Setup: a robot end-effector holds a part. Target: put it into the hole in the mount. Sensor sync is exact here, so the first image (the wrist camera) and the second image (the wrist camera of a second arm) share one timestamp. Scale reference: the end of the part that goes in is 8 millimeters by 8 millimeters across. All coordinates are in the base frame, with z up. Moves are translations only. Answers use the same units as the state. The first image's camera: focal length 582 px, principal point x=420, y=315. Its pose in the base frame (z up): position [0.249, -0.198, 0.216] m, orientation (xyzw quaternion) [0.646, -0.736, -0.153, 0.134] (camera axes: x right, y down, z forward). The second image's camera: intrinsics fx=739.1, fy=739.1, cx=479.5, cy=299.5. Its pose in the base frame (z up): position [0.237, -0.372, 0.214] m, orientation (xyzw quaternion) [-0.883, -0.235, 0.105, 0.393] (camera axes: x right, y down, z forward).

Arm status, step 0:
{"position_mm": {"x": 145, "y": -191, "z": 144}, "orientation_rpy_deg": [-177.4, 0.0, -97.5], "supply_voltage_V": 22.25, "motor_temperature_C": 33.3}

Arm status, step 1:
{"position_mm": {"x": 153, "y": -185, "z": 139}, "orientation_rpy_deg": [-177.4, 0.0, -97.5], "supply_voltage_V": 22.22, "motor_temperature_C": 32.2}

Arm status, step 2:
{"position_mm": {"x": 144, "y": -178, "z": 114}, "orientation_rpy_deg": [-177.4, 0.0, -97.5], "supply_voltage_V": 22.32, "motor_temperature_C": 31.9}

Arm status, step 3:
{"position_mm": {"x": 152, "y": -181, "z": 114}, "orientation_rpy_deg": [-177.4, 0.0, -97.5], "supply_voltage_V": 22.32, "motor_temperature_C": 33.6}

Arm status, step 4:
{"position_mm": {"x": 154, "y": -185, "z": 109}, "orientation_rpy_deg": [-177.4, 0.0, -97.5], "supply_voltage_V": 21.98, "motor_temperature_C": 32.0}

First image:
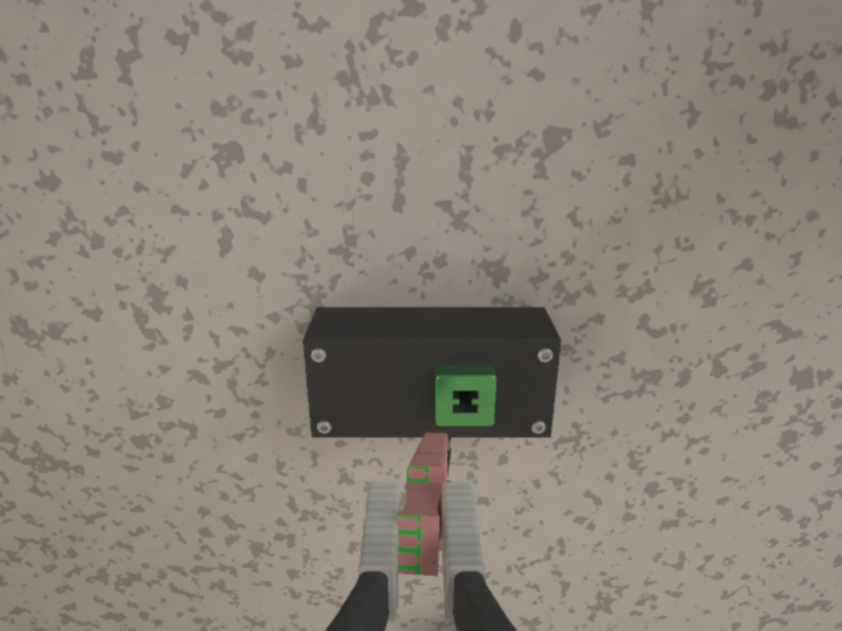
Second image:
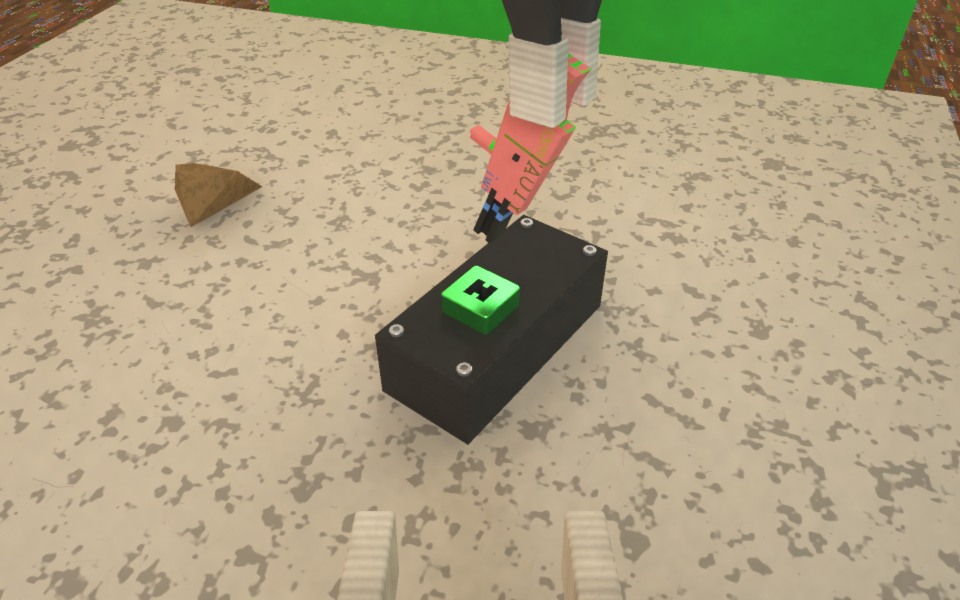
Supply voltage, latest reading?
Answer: 21.98 V
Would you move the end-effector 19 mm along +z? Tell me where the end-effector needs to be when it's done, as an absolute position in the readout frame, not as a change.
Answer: {"x": 154, "y": -185, "z": 128}
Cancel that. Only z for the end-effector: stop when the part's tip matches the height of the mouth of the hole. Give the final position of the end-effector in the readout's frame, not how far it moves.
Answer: {"x": 154, "y": -185, "z": 91}
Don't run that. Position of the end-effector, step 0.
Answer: {"x": 145, "y": -191, "z": 144}
